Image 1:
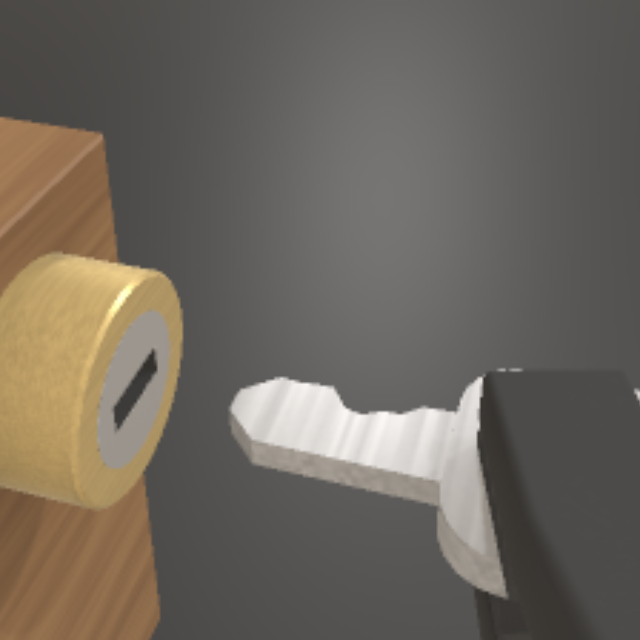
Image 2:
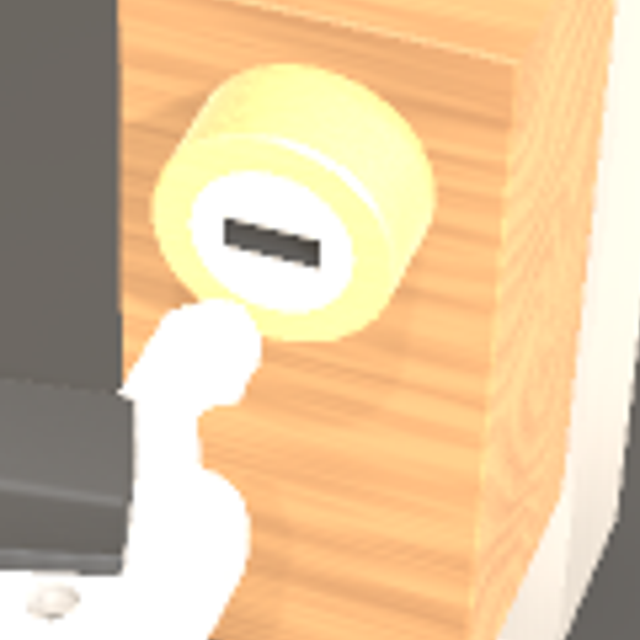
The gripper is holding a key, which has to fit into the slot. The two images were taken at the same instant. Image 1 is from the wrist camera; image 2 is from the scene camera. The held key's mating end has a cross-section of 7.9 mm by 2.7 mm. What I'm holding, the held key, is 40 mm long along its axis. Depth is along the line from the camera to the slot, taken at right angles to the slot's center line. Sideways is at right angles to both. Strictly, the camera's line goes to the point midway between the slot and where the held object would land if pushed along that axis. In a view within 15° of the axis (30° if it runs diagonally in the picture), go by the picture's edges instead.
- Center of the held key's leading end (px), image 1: [235, 410]
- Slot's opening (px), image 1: [135, 388]
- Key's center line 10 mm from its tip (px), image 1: [346, 435]
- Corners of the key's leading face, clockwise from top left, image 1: [239, 389], [240, 413], [231, 432], [229, 408]
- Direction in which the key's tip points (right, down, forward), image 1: [-0.97, -0.15, 0.21]
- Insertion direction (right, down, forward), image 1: [-0.97, -0.15, 0.20]
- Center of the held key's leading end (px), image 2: [228, 314]
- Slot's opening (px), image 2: [271, 242]
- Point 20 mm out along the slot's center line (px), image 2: [180, 398]
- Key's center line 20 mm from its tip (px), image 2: [132, 478]
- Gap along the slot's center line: 9.4 mm
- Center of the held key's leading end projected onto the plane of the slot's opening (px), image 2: [270, 243]
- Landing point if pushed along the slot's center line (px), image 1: [135, 389]
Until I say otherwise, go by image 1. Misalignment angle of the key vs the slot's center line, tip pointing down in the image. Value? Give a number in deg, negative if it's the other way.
0
